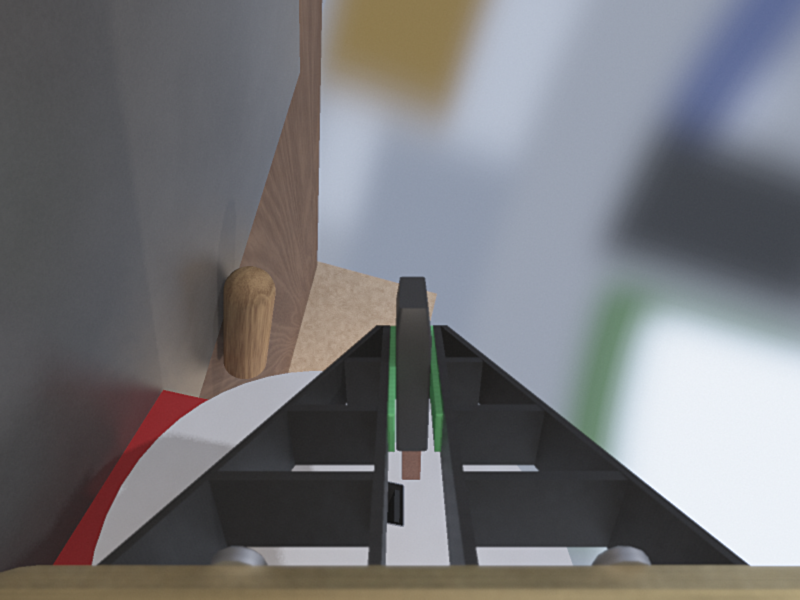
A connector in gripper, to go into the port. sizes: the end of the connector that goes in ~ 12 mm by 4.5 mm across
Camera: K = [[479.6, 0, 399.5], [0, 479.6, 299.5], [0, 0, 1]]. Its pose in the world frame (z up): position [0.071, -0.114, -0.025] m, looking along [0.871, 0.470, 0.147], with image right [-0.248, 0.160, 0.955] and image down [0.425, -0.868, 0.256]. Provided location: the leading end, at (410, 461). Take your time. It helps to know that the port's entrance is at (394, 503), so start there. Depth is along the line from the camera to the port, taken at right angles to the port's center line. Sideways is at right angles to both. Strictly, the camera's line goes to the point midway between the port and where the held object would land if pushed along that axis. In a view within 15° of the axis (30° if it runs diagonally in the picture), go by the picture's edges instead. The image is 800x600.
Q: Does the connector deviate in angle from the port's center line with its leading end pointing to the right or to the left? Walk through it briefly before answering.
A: Leading end at (410, 461)
30 mm back along its center line: (412, 363)
If it were straight, that would be at (452, 372)
The difference has a component of 40.4 px to the left
At about 4.62 px/mm, that's 40.4 / 4.62 = 8.7 mm
Its back end leans asin(8.7 / 30) = 17° that way, so its leading end points to the right
=> right
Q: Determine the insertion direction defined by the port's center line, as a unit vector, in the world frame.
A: [0.86, -0.52, 0.00]
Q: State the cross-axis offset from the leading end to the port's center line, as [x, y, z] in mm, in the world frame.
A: [-0.1, -0.1, 1.0]
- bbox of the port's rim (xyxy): [385, 481, 403, 526]
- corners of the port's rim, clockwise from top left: (386, 481), (403, 485), (403, 526), (385, 522)
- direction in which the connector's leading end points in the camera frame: [0.00, 0.88, 0.48]
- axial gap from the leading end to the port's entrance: 16.9 mm
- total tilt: 17°
